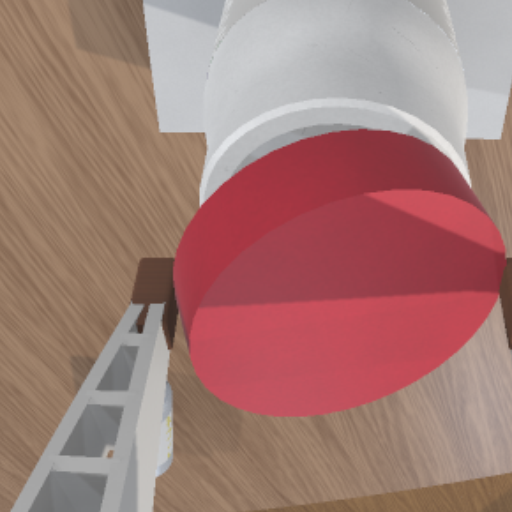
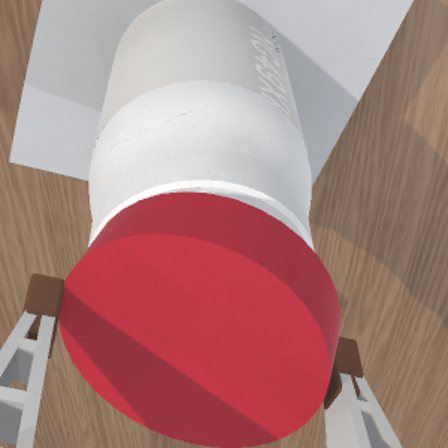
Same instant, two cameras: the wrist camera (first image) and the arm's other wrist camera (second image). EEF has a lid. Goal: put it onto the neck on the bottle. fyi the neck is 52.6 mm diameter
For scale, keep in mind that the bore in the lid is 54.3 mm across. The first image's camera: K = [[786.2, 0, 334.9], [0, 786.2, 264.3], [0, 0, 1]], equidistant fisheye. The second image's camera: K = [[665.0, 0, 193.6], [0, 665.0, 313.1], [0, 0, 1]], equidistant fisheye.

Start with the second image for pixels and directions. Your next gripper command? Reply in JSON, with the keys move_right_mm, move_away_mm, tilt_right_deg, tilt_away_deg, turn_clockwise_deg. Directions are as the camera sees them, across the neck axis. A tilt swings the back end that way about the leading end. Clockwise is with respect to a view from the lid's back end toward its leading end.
{"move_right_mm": -1.8, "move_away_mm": 0.4, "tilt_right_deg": 17, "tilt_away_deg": 7, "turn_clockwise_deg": 0}
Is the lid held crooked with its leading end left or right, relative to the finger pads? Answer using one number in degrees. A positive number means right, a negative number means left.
18
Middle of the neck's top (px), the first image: (335, 215)
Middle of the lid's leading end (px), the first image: (327, 255)
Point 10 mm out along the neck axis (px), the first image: (335, 252)
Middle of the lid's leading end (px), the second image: (209, 306)
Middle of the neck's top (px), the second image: (200, 276)
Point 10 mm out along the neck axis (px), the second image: (201, 308)
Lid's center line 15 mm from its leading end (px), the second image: (188, 353)
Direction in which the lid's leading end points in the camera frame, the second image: [0.29, -0.63, 0.72]
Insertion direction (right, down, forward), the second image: [0.00, -0.73, 0.68]
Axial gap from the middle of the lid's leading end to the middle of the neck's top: 9.9 mm
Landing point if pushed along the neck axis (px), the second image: (208, 275)
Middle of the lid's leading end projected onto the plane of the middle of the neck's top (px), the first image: (327, 218)
